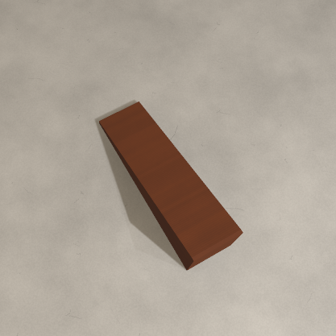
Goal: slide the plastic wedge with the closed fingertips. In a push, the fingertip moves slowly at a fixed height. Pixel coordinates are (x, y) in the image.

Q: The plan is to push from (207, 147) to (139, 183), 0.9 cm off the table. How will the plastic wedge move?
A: It slides, and turns counterclockwise by about 40° (seen from above).
